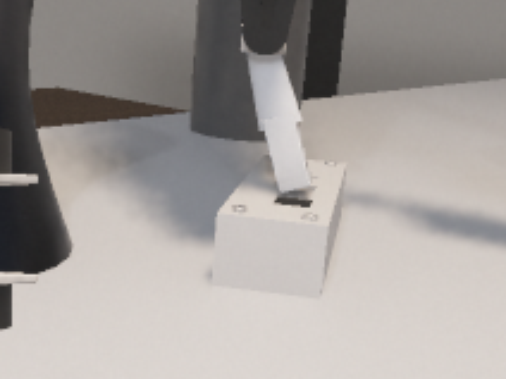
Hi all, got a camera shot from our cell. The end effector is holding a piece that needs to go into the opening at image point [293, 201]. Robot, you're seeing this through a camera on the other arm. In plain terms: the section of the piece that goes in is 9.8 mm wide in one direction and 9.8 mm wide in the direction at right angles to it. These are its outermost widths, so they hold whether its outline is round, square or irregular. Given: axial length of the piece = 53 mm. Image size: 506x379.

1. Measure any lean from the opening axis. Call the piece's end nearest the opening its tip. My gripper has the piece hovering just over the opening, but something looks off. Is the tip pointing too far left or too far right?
Too far right.
